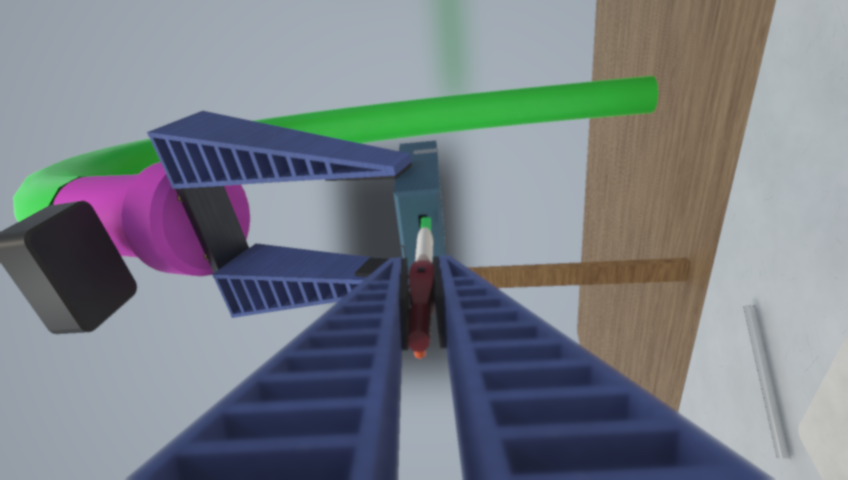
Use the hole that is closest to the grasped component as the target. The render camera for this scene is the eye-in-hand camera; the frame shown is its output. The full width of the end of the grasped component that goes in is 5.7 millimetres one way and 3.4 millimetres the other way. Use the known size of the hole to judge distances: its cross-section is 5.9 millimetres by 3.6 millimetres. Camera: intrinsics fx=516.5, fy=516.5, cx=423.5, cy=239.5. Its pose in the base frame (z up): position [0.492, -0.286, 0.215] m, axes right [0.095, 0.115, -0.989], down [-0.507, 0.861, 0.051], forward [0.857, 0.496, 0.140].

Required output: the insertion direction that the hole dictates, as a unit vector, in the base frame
[1.00, 0.00, 0.09]
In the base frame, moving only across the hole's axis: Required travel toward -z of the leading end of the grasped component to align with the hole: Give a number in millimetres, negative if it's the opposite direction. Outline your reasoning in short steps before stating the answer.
Move to the right ≈ -1.2 mm, along [0.09, 0.11, -0.99]
Move further from the camera ≈ 0.4 mm, along [-0.01, 0.99, 0.11]
z: -1.2 × -0.99 + 0.4 × 0.11 = 1.2 mm
=> -1.2
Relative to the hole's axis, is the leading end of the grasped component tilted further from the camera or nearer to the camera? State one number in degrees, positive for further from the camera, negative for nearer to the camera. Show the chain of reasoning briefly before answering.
If it were straight, the grasped component would be seen about 28° from end-on
It's seen about 28° from end-on
Its rear end leans 28 - 28 = 0°
=> 0
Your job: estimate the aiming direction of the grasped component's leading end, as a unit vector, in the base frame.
[1.00, 0.01, 0.06]
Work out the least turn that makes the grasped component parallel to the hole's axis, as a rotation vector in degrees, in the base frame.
[0, -2, -1]
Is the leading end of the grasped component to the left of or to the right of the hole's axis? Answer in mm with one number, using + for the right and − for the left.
1.2
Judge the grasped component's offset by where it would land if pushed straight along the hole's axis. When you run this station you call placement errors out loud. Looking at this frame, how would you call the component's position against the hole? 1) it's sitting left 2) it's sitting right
2
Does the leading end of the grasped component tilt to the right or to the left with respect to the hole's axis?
Right
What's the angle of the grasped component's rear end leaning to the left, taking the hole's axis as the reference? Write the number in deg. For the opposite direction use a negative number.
2
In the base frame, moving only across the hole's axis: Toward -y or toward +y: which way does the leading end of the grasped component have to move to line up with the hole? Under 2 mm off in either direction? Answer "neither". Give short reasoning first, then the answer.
Move to the right ≈ -1.2 mm, along [0.09, 0.11, -0.99]
Move further from the camera ≈ 0.4 mm, along [-0.01, 0.99, 0.11]
y: -1.2 × 0.11 + 0.4 × 0.99 = 0.3 mm
=> neither
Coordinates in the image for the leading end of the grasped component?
(426, 224)
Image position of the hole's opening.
(423, 221)
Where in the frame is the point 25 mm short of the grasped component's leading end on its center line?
(424, 259)
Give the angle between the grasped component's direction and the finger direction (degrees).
16°
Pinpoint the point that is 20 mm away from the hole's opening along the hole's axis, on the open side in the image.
(423, 249)
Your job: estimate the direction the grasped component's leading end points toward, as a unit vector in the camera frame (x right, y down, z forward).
[0.04, -0.49, 0.87]
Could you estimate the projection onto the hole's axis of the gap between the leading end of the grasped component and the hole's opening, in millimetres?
2.9 mm
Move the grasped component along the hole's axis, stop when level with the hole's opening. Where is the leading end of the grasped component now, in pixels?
(426, 220)
